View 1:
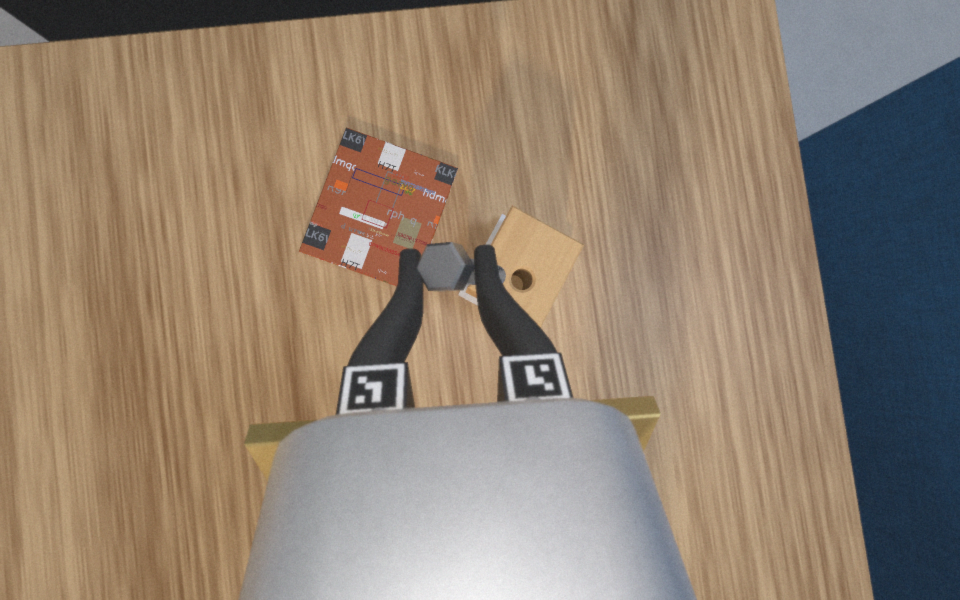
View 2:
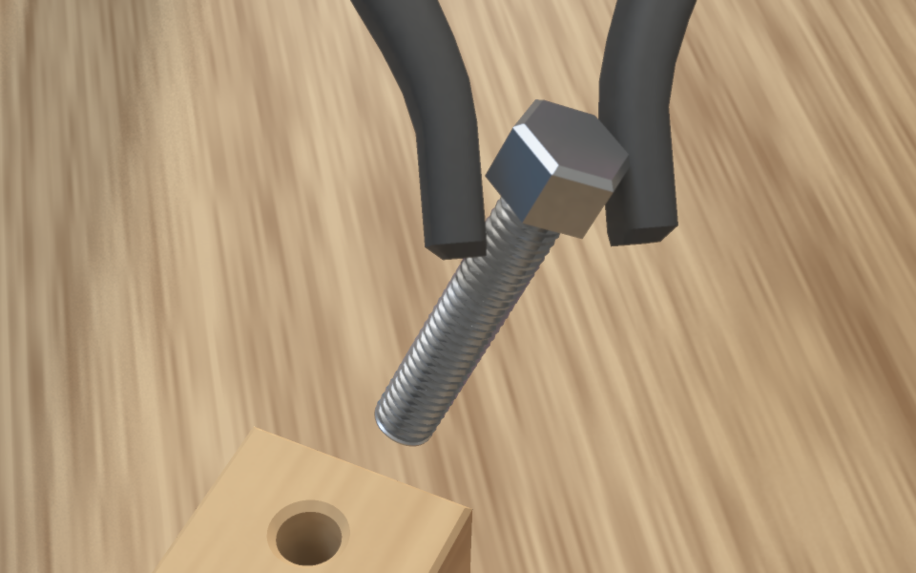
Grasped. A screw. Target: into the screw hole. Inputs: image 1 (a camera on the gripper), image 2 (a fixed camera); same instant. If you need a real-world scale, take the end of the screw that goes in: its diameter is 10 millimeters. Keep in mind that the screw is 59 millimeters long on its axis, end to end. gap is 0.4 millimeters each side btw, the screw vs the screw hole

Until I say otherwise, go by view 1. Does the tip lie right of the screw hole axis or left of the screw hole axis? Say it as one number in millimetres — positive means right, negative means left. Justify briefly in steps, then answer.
Tip at (495, 275), screw hole at (522, 279)
Gap along the axis ≈ 26.1 mm
Pushed straight in, it lands at (490, 281)
Its miss has a component of 31.4 px left
Scale that way ≈ 2.01 px/mm
Offset = 31.4 / 2.01 = 15.6 mm
Answer: -15.6
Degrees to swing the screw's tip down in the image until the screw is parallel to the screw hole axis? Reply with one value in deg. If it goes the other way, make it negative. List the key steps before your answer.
Tip at (495, 275)
50 mm back along its center line: (450, 268)
If it were straight, that would be at (509, 261)
The difference has a component of 6.2 px down in the image
At about 2.92 px/mm, that's 6.2 / 2.92 = 2.1 mm
Its tail end leans asin(2.1 / 50) = 2° that way, so its tip points up in the image
Answer: 2
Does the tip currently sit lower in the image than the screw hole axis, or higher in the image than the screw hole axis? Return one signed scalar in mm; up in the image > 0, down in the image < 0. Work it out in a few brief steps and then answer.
Tip at (495, 275), screw hole at (522, 279)
Gap along the axis ≈ 26.1 mm
Pushed straight in, it lands at (490, 281)
Its miss has a component of 2.3 px down in the image
Scale that way ≈ 2.01 px/mm
Offset = 2.3 / 2.01 = 1.1 mm
Answer: -1.1
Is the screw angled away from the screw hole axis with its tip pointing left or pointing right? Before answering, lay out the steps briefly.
Tip at (495, 275)
50 mm back along its center line: (450, 268)
If it were straight, that would be at (509, 261)
The difference has a component of 58.4 px left
At about 2.93 px/mm, that's 58.4 / 2.93 = 19.9 mm
Its tail end leans asin(19.9 / 50) = 23° that way, so its tip points right
Answer: Right
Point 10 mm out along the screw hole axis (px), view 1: (525, 277)
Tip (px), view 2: (402, 423)
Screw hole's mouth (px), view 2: (308, 533)
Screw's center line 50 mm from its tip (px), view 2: (545, 190)
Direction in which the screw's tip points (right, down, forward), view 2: [-0.41, 0.68, 0.61]
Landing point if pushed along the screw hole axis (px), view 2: (403, 523)
